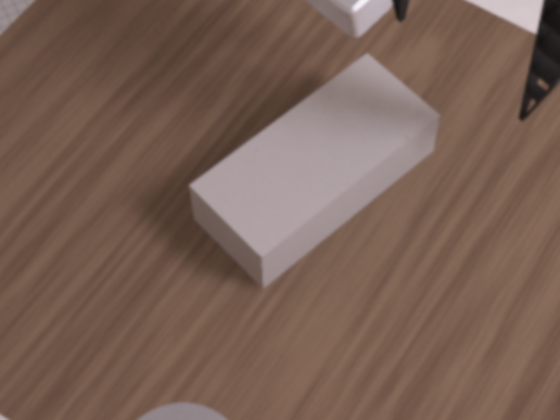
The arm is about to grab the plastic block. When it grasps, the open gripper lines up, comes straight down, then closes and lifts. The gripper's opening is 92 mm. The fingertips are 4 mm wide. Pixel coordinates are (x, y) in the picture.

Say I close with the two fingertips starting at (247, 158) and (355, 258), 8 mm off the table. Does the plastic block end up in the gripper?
Yes.
